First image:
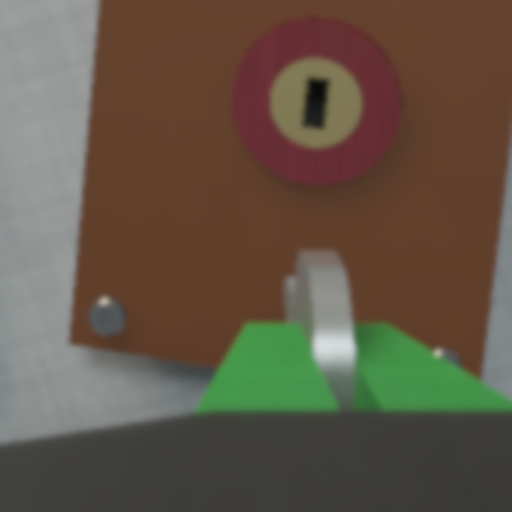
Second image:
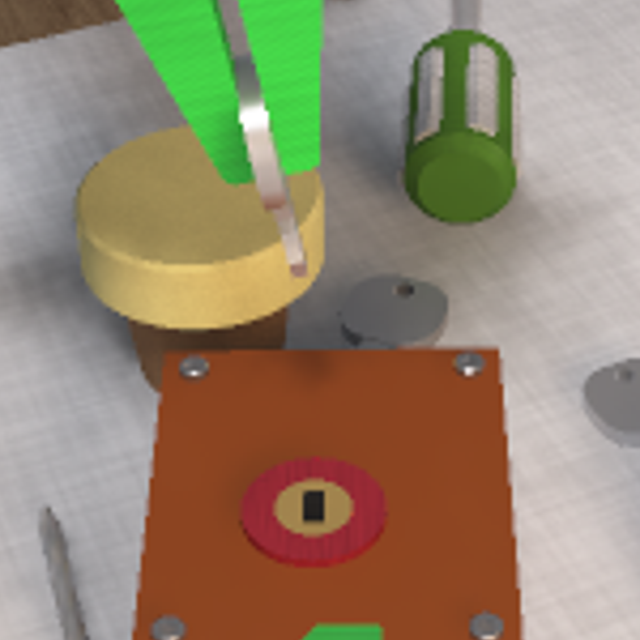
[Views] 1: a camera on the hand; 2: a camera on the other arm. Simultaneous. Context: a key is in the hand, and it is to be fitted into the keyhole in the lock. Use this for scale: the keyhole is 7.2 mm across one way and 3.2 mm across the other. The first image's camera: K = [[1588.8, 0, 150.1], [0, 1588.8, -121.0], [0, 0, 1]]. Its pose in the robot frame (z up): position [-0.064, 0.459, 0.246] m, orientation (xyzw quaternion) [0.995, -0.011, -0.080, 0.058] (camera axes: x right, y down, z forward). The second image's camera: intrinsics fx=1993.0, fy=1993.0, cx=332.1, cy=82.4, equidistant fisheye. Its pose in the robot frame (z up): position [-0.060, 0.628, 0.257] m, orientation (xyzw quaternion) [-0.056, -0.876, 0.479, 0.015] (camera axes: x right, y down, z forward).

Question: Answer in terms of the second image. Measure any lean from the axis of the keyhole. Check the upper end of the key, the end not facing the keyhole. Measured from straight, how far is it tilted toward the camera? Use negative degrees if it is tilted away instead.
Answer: 7°

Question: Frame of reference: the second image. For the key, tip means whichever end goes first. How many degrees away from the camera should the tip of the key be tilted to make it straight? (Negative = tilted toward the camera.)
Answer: -7°

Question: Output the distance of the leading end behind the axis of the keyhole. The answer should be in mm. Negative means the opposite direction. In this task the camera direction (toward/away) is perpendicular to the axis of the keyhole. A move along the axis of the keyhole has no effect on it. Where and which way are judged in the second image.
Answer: 12

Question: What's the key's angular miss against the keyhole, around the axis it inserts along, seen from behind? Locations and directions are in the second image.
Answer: 6 degrees counterclockwise

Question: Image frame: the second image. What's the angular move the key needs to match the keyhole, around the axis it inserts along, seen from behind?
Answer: 6 degrees clockwise

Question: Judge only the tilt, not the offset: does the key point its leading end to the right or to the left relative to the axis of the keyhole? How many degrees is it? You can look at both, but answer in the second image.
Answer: right, 9 degrees

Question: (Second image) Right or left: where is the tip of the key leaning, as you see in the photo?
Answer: right
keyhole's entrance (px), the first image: (315, 103)
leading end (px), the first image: (294, 289)
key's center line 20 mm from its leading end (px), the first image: (312, 339)
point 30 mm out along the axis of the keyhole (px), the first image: (301, 167)
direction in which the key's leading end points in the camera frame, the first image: [0.00, 0.00, 1.00]
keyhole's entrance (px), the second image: (313, 507)
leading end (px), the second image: (300, 272)
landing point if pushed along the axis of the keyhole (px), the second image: (308, 457)
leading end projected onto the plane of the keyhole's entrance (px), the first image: (313, 186)

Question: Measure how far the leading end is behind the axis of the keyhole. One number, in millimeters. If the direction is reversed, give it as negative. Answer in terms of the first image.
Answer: 12
